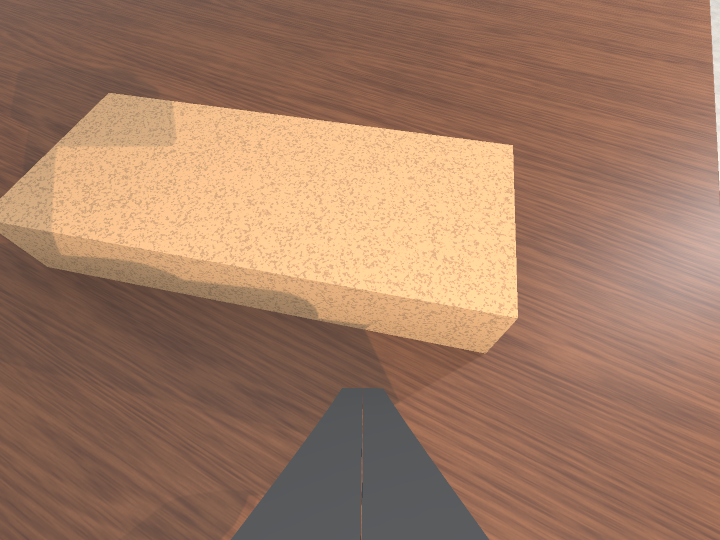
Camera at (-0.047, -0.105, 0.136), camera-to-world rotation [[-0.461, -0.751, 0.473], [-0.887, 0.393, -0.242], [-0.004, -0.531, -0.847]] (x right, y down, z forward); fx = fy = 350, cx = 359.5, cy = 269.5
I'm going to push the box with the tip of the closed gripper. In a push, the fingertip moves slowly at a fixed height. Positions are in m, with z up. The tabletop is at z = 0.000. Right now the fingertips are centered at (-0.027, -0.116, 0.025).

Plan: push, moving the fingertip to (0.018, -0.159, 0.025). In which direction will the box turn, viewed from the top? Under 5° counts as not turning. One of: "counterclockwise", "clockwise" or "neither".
counterclockwise
